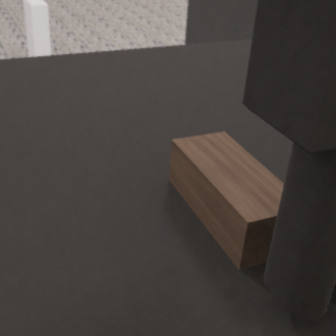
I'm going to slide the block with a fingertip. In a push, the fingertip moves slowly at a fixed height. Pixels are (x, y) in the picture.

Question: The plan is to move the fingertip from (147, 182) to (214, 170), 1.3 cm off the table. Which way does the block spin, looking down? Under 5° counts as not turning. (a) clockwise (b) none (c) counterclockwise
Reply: a
